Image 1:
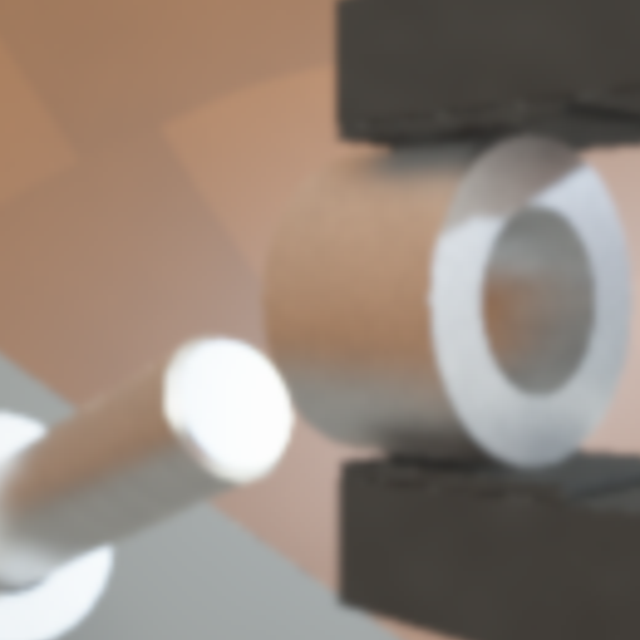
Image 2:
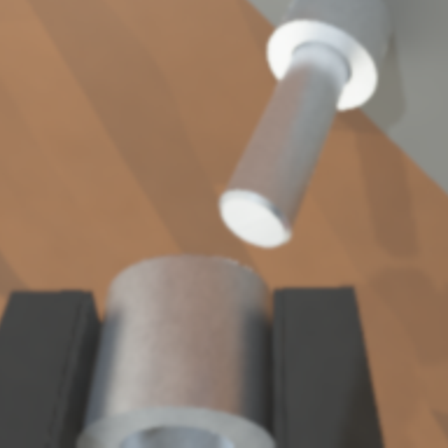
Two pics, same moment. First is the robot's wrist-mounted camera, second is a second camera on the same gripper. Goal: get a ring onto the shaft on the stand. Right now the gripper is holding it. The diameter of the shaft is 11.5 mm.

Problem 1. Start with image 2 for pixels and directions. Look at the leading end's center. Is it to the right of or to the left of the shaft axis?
Left

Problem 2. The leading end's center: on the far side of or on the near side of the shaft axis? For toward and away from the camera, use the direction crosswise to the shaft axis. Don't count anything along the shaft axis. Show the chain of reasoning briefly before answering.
Image 2: leading end at (190, 299), shaft at (252, 223)
Image 1: leading end at (372, 301), shaft at (236, 403)
Let g be the gap along the axis, d the offset away from image 2's camera, and s the offset to the right in image 2
s ≈ -3.4 mm
In image 2 it looks 11.3 mm out along the axis: 0.87 g + 0.49 d + 0.01 s = 11.3
In image 1 it looks 11.9 mm out along the axis: 0.68 g - 0.6 d - 0.41 s = 11.9
Solving: g = 14.0 mm, d = -1.7 mm
Answer: Near side
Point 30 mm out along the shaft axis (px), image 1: (529, 246)
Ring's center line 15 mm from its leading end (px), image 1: (538, 300)
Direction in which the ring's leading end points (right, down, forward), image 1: [-0.77, 0.01, 0.63]
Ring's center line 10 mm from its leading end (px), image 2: (182, 392)
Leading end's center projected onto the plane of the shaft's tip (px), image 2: (234, 206)
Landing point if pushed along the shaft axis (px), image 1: (252, 368)

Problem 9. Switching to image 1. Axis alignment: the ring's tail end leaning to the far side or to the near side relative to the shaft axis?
Near side

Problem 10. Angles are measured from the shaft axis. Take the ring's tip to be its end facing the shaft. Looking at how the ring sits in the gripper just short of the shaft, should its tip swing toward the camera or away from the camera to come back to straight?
Its tip should swing 8° toward the camera.
